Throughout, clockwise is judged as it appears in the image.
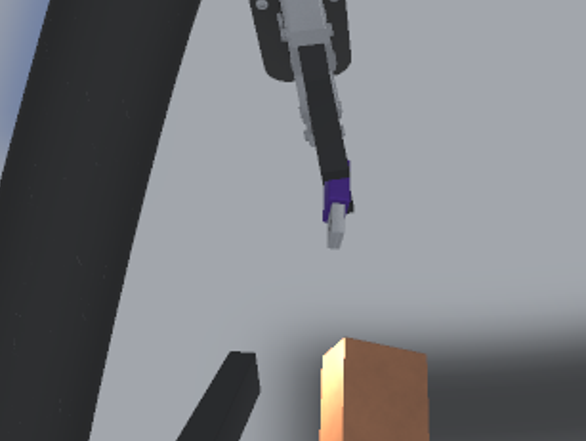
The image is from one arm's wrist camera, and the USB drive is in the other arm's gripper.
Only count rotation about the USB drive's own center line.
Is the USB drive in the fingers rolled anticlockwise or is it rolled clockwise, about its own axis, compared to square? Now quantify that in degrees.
clockwise, 13°
